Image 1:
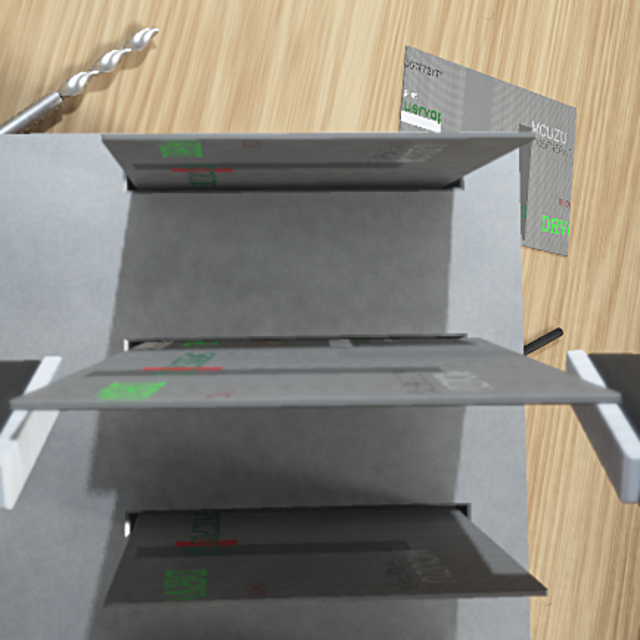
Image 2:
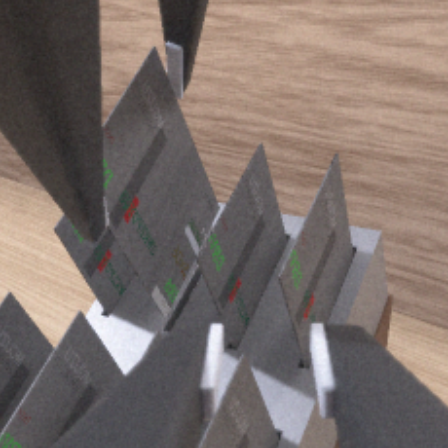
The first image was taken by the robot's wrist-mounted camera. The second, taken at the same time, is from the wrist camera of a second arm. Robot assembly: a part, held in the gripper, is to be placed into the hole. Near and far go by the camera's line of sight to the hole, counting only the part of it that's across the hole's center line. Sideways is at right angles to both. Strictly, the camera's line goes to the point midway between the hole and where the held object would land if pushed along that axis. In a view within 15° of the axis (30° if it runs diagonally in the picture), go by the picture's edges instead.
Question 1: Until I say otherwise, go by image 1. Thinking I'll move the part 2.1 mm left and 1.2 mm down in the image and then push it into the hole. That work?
Not yet. Tilt the part's back end 4° right, pivoting on its tip. Then make that move, and push it straight in.
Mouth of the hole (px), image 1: [297, 348]
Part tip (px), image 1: [313, 342]
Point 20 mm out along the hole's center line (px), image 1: [306, 353]
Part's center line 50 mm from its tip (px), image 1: [313, 368]
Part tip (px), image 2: [193, 261]
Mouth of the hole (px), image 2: [197, 274]
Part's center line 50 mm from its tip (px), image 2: [153, 181]
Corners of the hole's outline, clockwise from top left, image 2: [221, 221], [228, 223], [169, 332], [162, 330]
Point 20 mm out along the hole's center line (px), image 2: [183, 242]
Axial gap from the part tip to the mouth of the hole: 5.6 mm
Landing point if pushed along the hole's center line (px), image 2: [196, 269]
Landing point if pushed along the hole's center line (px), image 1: [310, 341]
